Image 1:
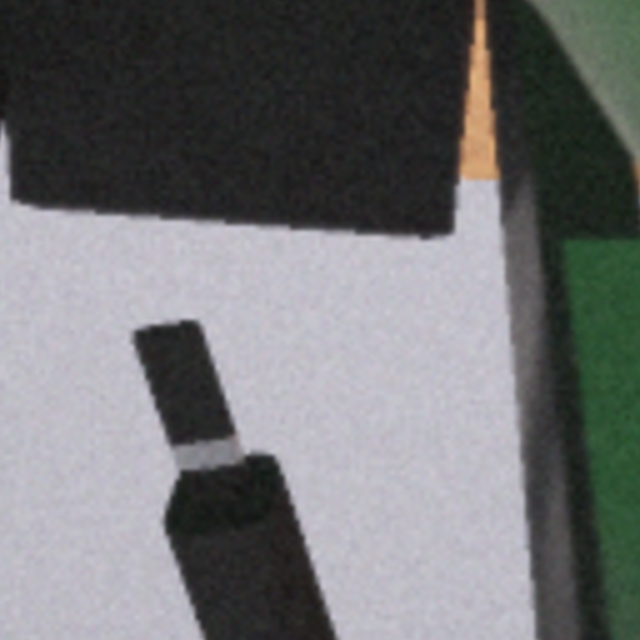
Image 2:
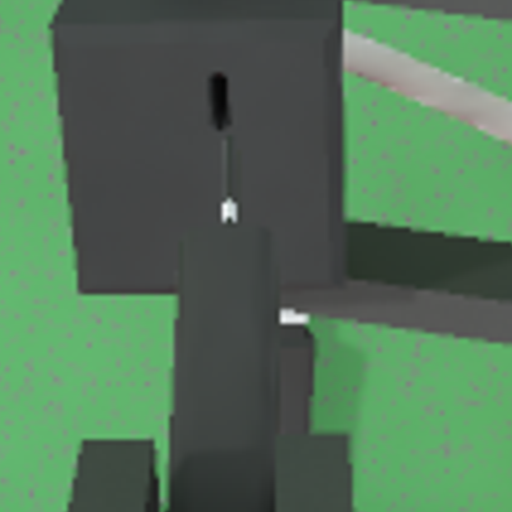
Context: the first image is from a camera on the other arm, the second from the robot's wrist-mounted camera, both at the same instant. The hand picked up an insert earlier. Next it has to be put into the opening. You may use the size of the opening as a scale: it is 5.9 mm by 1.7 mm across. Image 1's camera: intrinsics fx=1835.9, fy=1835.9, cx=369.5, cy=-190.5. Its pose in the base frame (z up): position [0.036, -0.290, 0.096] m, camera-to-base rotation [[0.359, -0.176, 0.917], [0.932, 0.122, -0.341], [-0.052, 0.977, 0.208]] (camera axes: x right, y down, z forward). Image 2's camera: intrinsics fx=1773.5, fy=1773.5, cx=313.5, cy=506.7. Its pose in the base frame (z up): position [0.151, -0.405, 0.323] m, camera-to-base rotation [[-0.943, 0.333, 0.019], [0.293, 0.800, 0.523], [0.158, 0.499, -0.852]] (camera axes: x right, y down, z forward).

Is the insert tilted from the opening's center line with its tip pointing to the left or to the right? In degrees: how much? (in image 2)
Left, 5°
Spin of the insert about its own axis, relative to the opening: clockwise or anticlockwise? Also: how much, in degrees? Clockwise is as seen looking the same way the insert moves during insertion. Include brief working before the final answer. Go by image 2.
Across its tip, its midline runs from (224, 158) to (238, 158)
Matched to the opening, that would run from (224, 158) to (238, 158)
So it's rolled about 0°
Final answer: 0°
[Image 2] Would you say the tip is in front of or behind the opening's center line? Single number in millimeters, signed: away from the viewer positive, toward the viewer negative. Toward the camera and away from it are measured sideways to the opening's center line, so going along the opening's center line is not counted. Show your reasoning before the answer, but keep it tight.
Image 2: tip at (231, 158), opening at (219, 102)
Image 1: tip at (164, 328), opening at (165, 131)
Let g be the gap along the axis, d the offset away from image 2's camera, and s the offset to the right in image 2
s ≈ 2.1 mm
In image 2 it looks 4.8 mm out along the axis: 0.33 g + 0.94 d - 0.02 s = 4.8
In image 1 it looks 14.5 mm out along the axis: 0.85 g + 0.53 s = 14.5
Solving: g = 15.7 mm, d = -0.4 mm
Final answer: -0.4
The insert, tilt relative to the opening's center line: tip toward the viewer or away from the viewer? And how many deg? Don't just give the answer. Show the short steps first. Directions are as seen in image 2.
Tip at (231, 158)
30 mm back along its center line: (227, 377)
If it were straight, that would be at (210, 292)
The difference has a component of 86.4 px away from the viewer
At about 11.11 px/mm, that's 86.4 / 11.11 = 7.8 mm
Its rear end leans asin(7.8 / 30) = 15° that way, so its tip points toward the viewer
Final answer: Toward, 15°
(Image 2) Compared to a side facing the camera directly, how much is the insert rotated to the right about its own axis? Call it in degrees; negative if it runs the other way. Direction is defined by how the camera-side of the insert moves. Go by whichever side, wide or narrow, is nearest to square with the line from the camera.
-5
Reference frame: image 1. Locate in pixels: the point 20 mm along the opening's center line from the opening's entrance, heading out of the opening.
(171, 355)
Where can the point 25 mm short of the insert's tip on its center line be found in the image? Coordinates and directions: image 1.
(254, 589)
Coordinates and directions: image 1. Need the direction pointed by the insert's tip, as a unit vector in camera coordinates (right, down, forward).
[-0.25, -0.92, -0.31]
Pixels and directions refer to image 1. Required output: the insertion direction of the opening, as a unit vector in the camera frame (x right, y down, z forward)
[0.02, -0.93, -0.37]
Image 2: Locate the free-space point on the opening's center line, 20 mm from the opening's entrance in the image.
(206, 174)
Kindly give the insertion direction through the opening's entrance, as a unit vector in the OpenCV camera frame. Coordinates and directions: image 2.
[0.02, -0.52, 0.85]
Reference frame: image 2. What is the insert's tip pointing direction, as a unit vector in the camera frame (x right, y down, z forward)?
[-0.02, -0.74, 0.68]
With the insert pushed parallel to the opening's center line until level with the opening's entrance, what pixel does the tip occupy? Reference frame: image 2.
(240, 102)
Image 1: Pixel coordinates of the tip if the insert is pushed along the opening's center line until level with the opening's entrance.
(159, 147)
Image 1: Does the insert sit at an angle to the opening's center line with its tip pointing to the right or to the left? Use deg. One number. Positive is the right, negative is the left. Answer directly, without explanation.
-15
